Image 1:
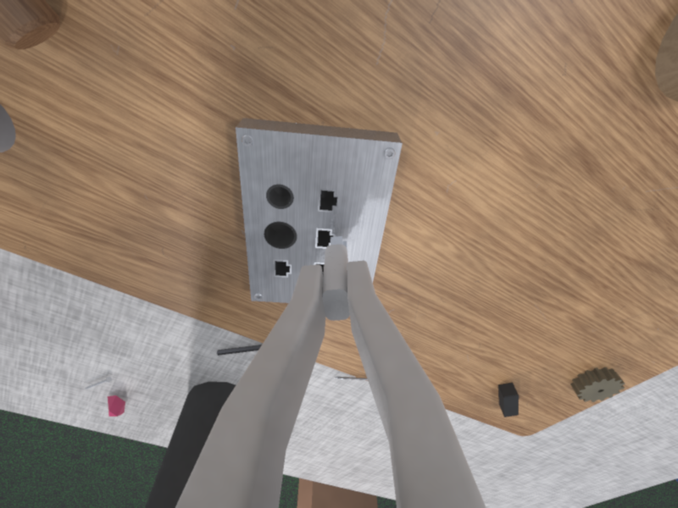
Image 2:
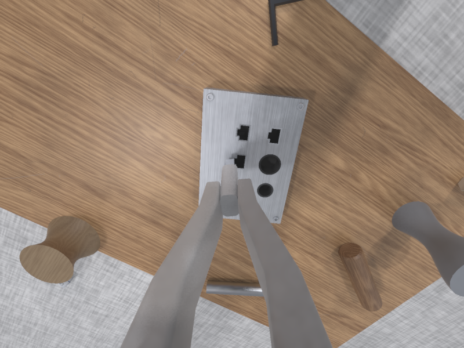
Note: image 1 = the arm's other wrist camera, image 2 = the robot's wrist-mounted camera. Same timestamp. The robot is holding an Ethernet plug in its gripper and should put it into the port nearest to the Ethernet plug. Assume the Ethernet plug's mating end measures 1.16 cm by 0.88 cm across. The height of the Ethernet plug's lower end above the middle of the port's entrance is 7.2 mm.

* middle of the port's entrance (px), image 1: (323, 238)
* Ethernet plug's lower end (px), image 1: (337, 245)
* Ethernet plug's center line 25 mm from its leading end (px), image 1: (337, 268)
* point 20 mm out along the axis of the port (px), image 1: (322, 259)
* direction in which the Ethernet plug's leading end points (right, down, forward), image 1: [0.01, -0.51, 0.86]
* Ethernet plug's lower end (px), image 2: (230, 165)
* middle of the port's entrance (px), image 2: (240, 161)
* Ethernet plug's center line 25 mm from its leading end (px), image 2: (230, 181)
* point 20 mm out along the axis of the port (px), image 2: (240, 171)
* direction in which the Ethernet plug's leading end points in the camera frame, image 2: [0.01, -0.51, 0.86]
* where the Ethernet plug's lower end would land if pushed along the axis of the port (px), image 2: (230, 162)
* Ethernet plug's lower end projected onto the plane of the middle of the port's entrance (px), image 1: (337, 238)
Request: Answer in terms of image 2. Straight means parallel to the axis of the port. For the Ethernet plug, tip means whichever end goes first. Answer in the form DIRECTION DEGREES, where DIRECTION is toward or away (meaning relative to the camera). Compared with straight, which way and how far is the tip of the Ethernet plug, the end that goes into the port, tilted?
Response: toward 6
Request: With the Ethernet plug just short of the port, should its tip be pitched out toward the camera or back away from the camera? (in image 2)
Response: Back away from the camera
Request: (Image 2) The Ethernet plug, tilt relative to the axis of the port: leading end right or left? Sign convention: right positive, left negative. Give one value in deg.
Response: -1
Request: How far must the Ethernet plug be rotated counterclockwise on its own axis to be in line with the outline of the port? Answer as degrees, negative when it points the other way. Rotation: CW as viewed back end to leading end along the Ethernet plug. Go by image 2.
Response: -12
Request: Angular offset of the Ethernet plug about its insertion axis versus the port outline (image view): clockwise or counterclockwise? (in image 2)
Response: counterclockwise
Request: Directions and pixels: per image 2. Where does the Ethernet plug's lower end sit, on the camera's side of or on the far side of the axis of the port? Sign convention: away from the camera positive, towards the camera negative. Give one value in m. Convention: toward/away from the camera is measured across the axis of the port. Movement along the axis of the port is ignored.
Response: 0.0005
